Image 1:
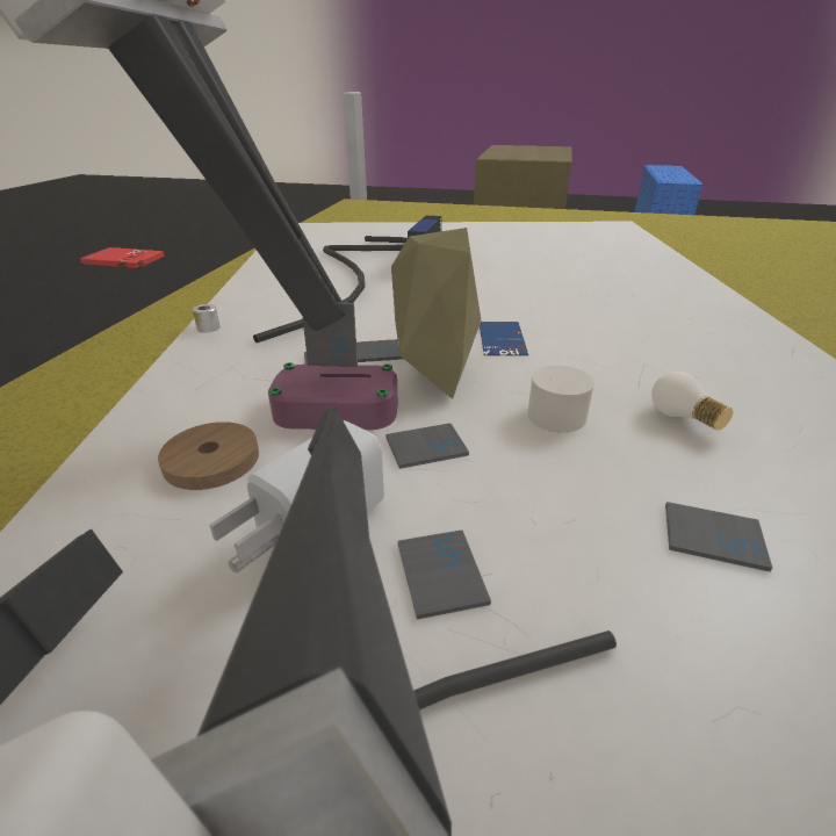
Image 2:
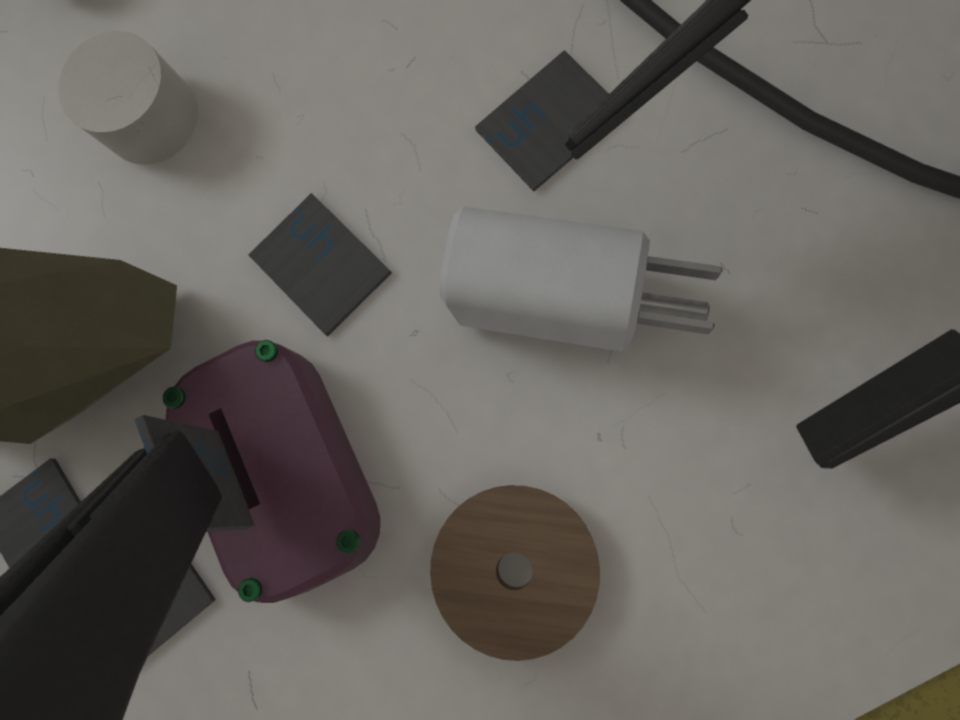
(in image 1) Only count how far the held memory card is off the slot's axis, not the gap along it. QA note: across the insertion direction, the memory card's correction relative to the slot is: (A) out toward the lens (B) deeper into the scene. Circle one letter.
A
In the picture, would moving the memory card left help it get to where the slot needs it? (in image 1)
No
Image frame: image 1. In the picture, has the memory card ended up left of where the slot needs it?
Yes
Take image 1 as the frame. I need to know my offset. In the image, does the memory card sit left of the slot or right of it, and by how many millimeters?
Left of it, 5.5 mm
